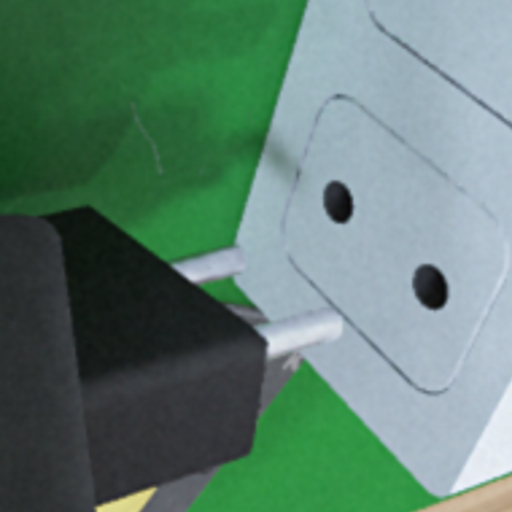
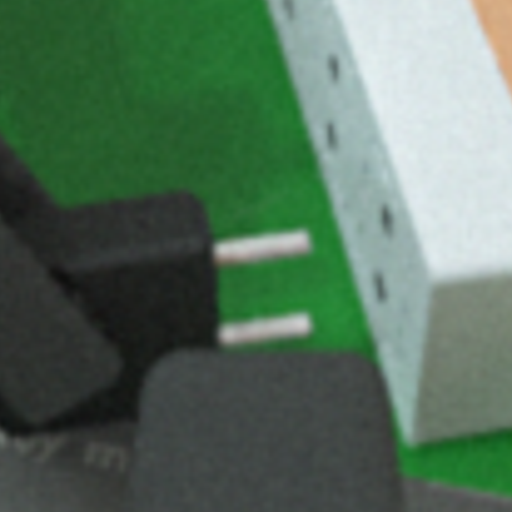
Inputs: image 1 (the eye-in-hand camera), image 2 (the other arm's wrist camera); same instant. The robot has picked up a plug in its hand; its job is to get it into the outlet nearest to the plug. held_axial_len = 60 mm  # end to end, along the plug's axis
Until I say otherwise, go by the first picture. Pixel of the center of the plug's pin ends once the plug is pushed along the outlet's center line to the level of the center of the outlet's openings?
(371, 264)
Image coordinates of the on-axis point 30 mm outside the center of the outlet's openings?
(197, 292)
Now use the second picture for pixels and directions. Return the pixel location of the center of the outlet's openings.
(383, 254)
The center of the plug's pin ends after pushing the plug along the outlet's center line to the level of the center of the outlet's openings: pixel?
(388, 272)
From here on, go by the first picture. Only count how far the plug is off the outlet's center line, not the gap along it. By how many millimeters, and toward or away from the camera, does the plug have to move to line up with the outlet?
3.3 mm toward the camera.
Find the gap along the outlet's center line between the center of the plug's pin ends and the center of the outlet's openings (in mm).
14.9 mm
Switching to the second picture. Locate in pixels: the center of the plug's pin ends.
(308, 285)
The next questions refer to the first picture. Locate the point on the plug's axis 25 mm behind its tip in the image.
(124, 332)
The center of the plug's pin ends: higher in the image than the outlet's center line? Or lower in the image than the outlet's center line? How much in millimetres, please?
lower, 2.4 mm
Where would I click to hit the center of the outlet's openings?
(382, 243)
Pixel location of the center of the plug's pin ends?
(283, 288)
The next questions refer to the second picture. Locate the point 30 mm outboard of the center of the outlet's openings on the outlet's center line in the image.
(221, 279)
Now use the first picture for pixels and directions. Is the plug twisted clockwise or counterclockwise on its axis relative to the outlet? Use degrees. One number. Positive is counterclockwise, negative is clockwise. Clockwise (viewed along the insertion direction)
12
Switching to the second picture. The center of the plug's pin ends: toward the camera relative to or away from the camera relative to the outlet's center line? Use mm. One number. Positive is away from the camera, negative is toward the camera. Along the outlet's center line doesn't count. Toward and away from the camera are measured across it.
-2.2
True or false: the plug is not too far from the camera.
True
